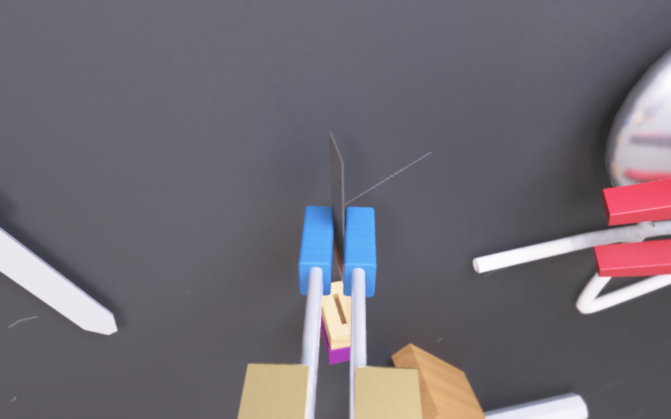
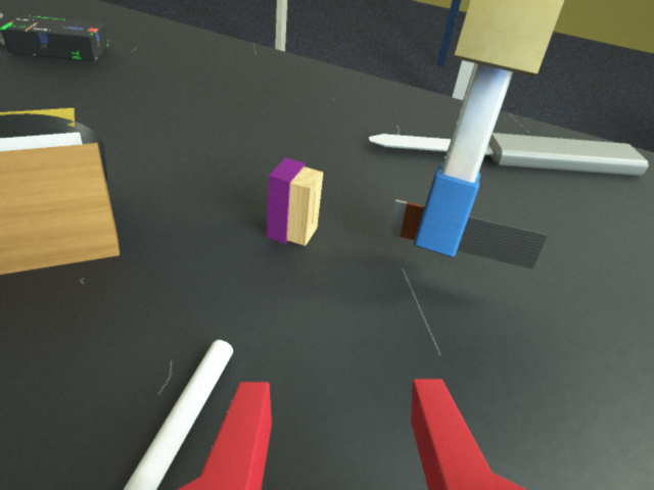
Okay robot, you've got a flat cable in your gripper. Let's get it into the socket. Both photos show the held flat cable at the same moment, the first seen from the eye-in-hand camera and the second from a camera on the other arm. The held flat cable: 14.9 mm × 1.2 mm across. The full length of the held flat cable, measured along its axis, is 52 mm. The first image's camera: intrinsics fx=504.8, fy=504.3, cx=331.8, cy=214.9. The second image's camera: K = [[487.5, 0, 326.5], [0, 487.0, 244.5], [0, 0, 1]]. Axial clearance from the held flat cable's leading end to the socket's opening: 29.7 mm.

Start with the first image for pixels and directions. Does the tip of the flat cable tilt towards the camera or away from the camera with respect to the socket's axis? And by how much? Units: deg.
3 deg away
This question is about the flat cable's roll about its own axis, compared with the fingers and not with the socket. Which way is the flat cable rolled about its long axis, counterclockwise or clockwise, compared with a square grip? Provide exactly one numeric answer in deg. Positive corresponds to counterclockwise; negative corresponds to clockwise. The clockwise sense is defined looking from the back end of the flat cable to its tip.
15
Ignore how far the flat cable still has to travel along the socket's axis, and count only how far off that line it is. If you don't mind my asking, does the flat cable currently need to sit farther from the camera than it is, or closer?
farther
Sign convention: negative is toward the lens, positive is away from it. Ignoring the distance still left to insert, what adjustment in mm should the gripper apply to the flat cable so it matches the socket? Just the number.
5.9
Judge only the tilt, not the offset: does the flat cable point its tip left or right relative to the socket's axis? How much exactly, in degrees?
2 deg right
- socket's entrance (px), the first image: (339, 307)
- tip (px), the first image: (339, 267)
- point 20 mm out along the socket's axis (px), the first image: (339, 273)
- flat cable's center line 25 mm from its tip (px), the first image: (337, 215)
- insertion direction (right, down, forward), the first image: [0.00, 0.75, 0.66]
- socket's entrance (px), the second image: (313, 209)
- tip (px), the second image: (392, 217)
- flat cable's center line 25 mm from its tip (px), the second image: (461, 233)
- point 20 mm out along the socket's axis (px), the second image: (363, 224)
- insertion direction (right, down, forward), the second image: [-0.93, -0.29, 0.21]
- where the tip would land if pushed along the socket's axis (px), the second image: (316, 195)
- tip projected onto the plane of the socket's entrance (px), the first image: (338, 319)
